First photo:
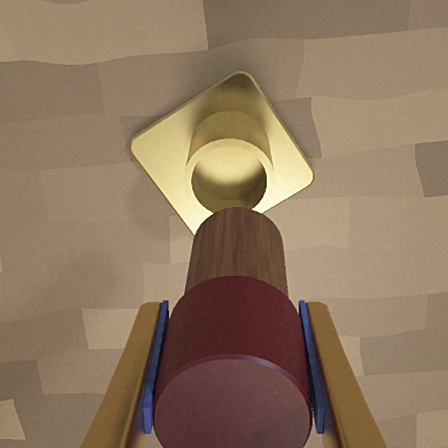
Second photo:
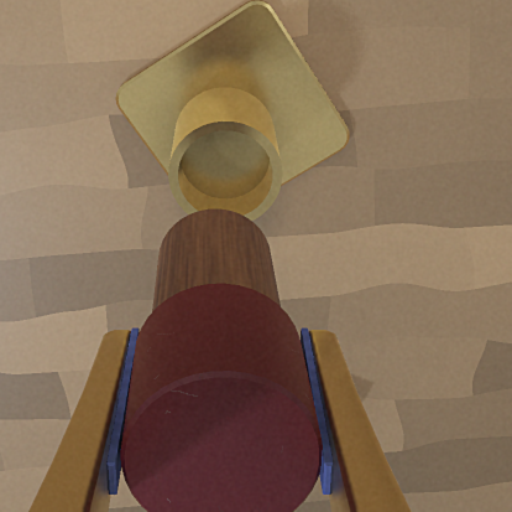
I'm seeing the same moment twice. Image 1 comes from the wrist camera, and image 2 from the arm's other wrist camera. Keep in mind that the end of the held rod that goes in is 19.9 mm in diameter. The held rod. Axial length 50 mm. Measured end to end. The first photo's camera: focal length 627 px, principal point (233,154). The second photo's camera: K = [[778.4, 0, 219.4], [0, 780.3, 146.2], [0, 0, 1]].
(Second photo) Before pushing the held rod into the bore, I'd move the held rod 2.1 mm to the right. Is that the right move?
Yes. It's already straight, so go ahead.
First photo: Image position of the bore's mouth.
(229,182)
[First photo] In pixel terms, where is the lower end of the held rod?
(237,248)
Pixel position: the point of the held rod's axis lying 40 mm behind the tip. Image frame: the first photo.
(233,374)
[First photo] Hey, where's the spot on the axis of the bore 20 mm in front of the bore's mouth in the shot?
(228,213)
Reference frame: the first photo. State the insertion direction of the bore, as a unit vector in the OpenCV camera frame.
[0.00, -0.34, 0.94]
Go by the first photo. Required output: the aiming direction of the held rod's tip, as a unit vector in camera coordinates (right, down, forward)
[0.02, -0.36, 0.93]
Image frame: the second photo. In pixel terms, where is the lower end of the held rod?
(214,260)
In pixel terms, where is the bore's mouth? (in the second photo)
(225,175)
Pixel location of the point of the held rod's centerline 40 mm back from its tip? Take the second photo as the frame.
(220,405)
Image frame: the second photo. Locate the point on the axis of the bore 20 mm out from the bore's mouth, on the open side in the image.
(226,213)
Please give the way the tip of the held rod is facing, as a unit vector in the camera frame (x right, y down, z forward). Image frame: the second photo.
[-0.02, -0.32, 0.95]
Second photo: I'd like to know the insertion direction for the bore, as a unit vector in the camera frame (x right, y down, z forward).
[0.00, -0.34, 0.94]
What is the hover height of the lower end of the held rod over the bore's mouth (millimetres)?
38.6 mm
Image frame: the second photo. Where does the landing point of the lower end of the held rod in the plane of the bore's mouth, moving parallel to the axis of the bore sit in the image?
(215,177)
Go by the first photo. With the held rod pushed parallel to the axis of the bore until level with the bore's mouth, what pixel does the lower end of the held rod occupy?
(237,180)
